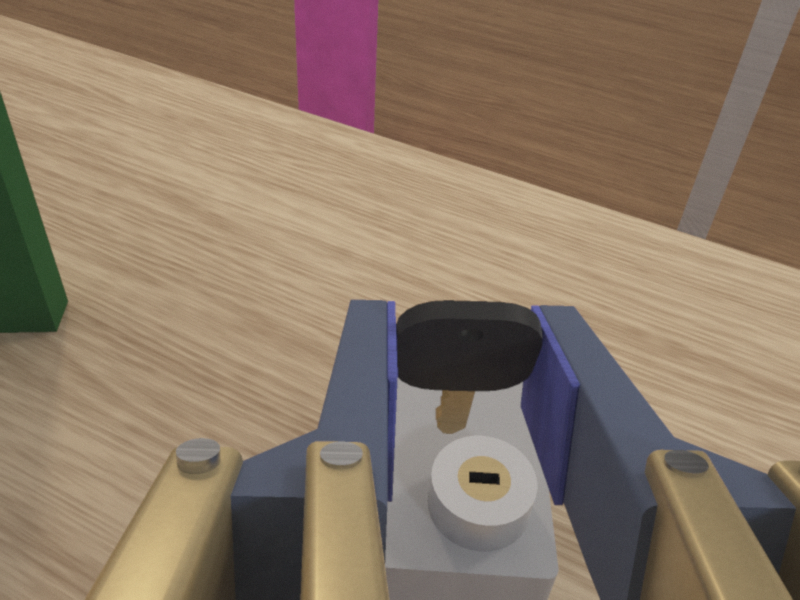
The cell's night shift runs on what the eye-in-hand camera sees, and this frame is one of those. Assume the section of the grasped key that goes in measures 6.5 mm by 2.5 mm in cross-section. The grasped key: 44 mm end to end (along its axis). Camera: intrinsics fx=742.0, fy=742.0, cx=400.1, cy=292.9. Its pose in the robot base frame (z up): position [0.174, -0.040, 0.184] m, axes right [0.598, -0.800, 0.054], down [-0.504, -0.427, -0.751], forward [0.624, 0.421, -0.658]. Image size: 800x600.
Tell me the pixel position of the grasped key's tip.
(447, 428)
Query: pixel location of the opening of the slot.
(484, 478)
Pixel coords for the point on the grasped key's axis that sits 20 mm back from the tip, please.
(458, 382)
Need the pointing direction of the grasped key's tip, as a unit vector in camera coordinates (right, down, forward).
[-0.04, 0.57, 0.82]
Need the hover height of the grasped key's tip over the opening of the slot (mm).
24
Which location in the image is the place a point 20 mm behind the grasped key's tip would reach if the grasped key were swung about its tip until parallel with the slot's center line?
(458, 360)
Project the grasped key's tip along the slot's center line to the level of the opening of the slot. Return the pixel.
(437, 495)
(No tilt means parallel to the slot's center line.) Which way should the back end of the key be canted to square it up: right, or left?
It should be canted left.
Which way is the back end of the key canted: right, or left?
It's canted right.
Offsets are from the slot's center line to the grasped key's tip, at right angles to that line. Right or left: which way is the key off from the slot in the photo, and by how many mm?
Left, 10 mm
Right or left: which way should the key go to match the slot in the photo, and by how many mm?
Right, 10 mm
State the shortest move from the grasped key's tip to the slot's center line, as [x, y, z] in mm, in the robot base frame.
[10.6, -5.9, 0.0]
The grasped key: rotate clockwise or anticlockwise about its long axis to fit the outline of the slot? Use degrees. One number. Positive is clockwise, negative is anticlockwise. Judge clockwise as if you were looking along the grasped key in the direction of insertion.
+3
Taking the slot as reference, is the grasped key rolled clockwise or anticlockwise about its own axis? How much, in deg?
3° anticlockwise
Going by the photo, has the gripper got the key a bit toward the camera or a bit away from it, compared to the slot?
A bit toward the camera, 7 mm.
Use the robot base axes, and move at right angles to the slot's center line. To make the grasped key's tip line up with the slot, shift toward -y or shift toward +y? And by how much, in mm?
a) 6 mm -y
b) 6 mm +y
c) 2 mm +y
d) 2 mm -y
a
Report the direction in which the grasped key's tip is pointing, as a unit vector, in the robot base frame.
[0.20, 0.14, -0.97]
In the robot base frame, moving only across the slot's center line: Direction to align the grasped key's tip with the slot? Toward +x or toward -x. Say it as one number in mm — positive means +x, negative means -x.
+11
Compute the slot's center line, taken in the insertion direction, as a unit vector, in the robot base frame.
[0.00, 0.00, -1.00]
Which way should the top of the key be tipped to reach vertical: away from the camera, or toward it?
away
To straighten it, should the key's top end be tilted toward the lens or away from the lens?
Away from the lens, 14 degrees.
